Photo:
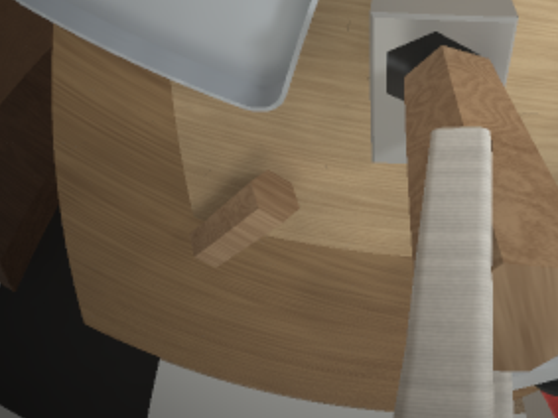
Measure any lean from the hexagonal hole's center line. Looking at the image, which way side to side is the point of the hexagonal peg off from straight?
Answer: Left
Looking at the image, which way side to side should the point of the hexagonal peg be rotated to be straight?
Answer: Right
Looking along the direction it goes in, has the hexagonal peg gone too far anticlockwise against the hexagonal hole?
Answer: Yes
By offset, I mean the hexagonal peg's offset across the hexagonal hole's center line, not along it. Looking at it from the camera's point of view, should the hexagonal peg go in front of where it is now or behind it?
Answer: front
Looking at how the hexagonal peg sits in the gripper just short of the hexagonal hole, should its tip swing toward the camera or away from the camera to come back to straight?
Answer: Its tip should swing 15.6° toward the camera.
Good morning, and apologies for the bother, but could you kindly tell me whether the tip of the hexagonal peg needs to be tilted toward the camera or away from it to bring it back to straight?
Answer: Toward
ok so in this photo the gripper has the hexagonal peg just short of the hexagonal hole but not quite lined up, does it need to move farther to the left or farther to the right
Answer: farther to the left
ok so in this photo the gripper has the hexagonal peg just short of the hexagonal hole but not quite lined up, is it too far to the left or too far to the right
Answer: too far to the right
